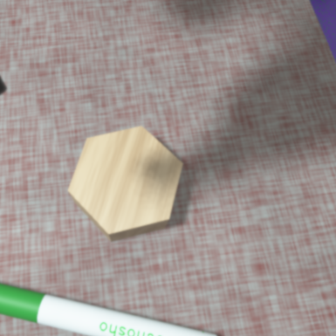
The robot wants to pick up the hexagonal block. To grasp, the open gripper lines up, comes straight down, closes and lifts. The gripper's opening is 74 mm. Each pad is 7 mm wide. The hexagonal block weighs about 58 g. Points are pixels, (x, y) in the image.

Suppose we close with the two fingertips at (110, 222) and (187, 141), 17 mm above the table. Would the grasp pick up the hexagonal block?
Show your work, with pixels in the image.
Way in: a finger hits the hexagonal block at (96, 221).
Answer: No
